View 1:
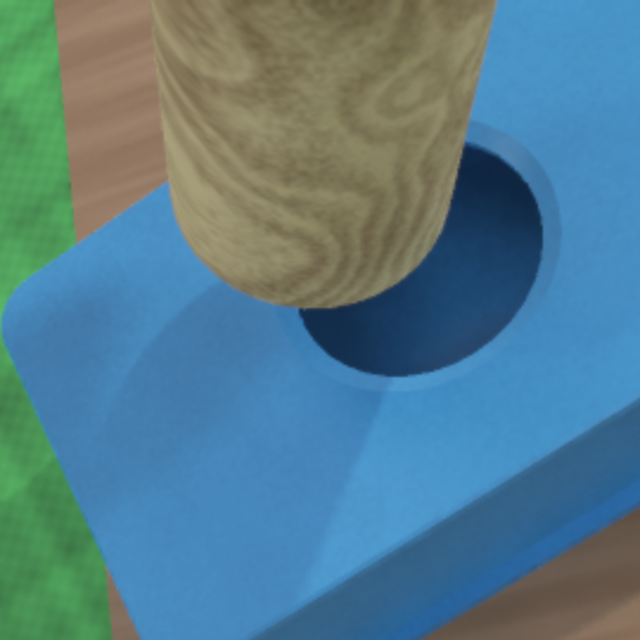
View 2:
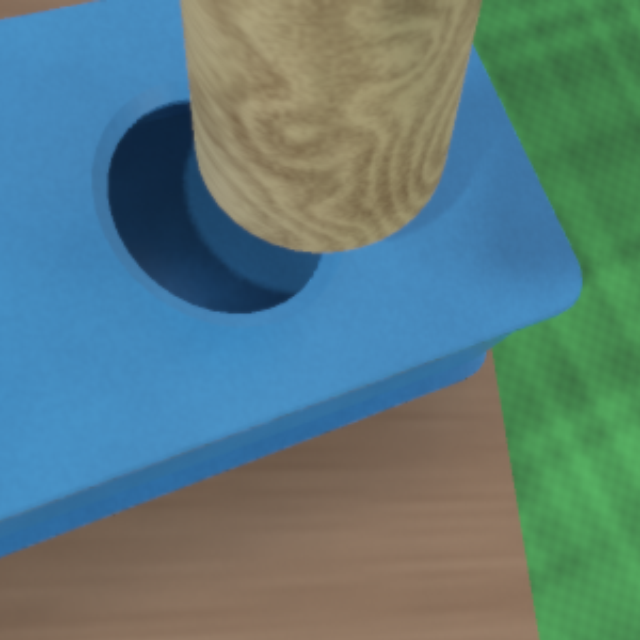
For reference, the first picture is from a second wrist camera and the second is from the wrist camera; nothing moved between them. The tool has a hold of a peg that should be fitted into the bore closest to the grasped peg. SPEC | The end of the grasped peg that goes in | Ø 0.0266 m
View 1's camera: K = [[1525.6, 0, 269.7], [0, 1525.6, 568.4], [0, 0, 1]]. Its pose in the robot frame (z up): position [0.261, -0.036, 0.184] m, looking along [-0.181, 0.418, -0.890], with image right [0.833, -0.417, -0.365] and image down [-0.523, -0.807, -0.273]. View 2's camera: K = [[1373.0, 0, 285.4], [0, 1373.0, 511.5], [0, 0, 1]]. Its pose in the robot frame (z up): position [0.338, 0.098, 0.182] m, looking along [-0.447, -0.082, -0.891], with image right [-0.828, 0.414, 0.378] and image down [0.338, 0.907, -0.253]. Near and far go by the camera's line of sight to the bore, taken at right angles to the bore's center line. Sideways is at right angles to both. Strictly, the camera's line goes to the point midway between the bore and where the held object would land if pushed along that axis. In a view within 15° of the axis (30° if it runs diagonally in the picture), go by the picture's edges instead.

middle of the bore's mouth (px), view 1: [411, 251]
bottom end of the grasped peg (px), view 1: [310, 180]
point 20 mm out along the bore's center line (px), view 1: [349, 150]
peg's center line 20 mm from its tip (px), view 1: [318, 51]
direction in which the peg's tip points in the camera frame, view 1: [-0.01, 0.28, 0.96]
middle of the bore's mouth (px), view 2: [223, 200]
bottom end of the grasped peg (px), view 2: [321, 138]
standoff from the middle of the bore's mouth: 16.5 mm
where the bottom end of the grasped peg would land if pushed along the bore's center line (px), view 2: [264, 209]
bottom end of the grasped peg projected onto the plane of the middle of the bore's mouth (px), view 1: [364, 259]

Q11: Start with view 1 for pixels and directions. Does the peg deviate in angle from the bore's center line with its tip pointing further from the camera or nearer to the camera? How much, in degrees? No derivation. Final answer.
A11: further, 11 degrees

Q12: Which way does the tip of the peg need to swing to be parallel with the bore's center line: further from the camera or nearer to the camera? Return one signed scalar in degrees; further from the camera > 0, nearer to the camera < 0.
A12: -11

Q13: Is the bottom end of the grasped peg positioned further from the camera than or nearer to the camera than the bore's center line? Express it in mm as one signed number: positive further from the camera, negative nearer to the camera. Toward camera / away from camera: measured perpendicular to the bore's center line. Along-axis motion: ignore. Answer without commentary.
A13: 2.3

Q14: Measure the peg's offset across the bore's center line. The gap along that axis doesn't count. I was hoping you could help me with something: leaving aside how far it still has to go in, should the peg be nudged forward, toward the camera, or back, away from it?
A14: forward

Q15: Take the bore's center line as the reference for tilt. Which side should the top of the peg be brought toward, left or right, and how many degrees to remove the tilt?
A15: Left, 19°

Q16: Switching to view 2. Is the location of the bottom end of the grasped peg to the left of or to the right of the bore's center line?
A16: right

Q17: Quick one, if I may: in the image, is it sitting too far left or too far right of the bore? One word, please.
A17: right
